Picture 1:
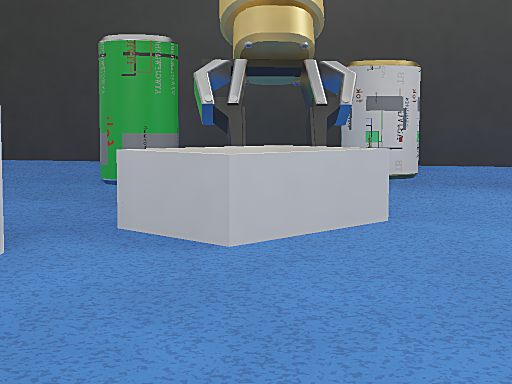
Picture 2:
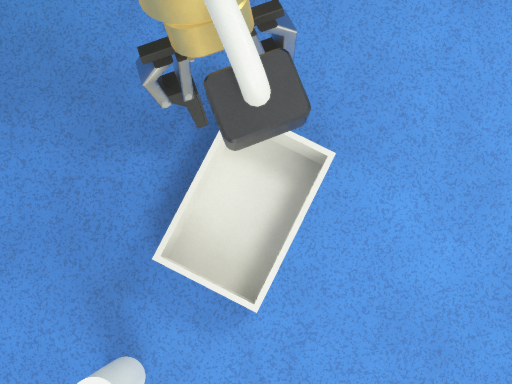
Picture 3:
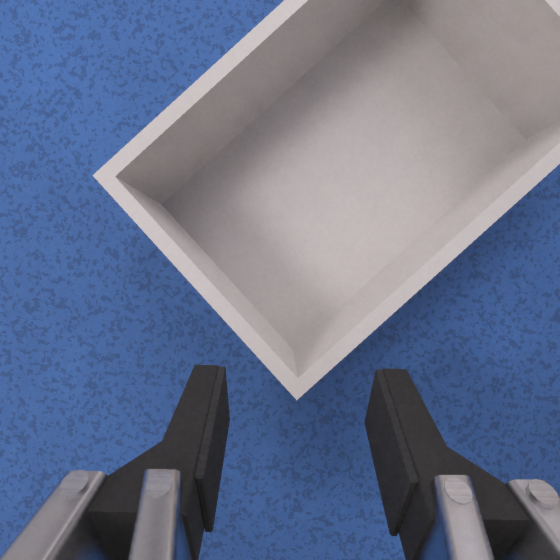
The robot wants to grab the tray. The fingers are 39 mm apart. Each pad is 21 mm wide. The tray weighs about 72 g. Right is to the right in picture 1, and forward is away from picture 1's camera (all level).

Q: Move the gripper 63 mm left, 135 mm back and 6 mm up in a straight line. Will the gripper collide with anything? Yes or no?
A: Yes
